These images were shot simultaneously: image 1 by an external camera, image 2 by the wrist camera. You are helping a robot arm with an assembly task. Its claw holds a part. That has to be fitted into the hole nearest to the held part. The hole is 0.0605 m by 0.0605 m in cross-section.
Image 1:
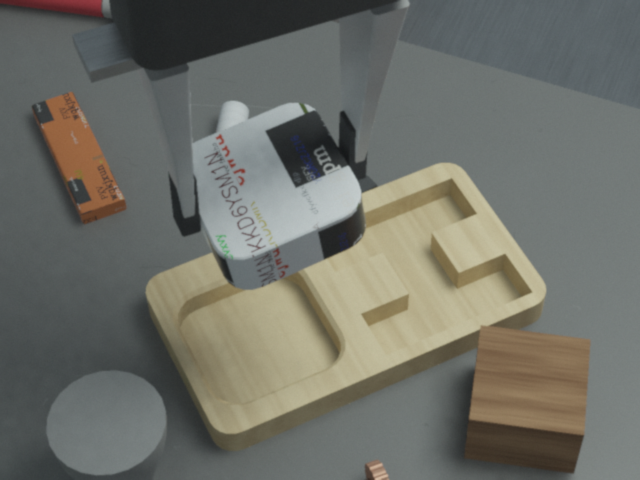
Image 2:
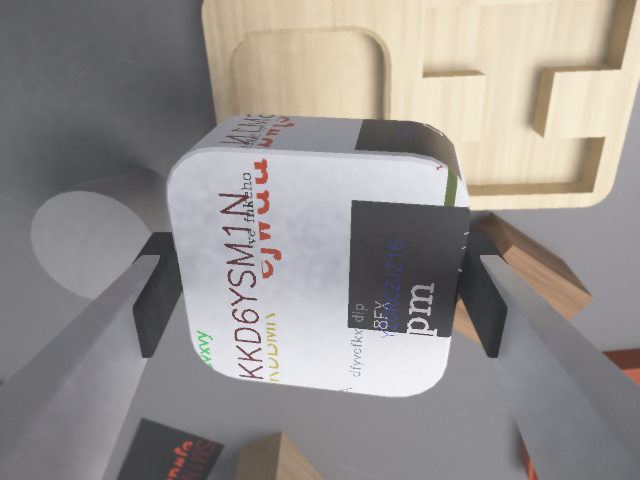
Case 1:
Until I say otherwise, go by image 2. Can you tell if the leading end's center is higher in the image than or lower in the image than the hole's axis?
lower

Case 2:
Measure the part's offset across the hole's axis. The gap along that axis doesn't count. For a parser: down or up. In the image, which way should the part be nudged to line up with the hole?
up

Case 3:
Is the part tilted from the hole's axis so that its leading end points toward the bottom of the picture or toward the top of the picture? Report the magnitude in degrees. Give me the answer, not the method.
2.0° up

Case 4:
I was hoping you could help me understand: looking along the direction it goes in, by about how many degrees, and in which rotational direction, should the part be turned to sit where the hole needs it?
2.6° counterclockwise

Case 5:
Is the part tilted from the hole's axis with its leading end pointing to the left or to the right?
right

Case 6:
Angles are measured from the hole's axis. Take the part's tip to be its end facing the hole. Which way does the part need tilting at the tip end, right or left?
Left
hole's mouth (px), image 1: (258, 329)
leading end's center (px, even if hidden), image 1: (276, 211)
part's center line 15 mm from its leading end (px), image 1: (270, 190)
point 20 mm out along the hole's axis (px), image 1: (256, 303)
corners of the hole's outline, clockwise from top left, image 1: (168, 304), (291, 255), (350, 355), (223, 410)
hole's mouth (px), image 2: (309, 115)
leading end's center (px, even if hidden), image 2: (328, 234)
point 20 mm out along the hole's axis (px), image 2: (306, 129)
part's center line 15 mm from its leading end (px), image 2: (318, 266)
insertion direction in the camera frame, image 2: [0.03, -0.47, 0.88]
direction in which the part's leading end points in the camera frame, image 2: [0.16, -0.49, 0.86]
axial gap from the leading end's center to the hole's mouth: 88 mm
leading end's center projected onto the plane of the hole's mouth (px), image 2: (332, 134)
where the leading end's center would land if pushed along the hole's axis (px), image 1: (284, 335)
